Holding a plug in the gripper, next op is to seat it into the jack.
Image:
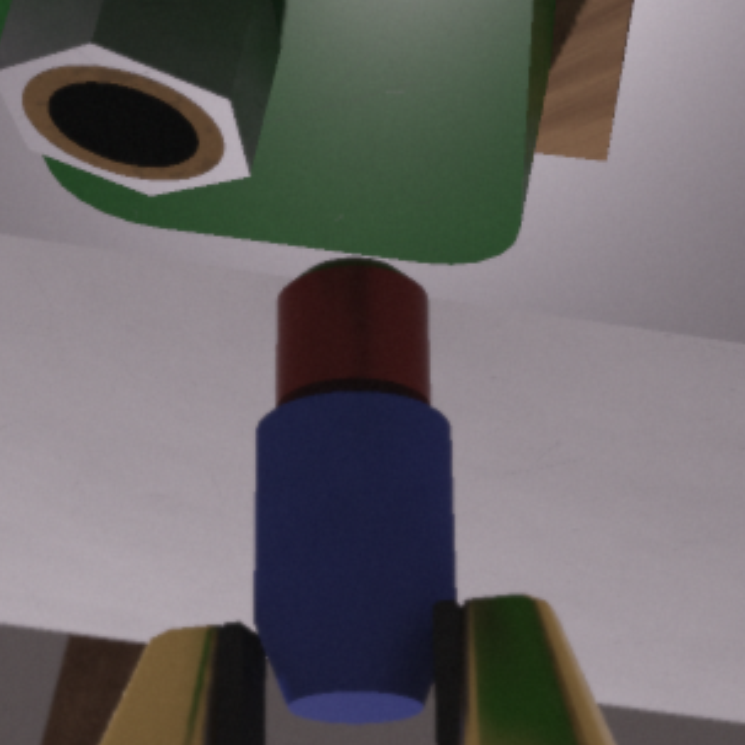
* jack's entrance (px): (123, 126)
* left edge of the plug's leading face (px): (300, 279)
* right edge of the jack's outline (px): (198, 145)
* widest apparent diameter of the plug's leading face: 105 px
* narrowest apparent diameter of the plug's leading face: 51 px
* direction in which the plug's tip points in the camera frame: [0.02, -0.93, 0.36]

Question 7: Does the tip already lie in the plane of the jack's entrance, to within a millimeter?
no
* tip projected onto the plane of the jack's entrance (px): (372, 187)
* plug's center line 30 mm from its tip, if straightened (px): (279, 616)

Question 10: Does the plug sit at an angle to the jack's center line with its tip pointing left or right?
left

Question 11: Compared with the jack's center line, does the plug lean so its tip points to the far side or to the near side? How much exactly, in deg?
far side, 6°

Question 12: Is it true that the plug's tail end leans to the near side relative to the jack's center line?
yes
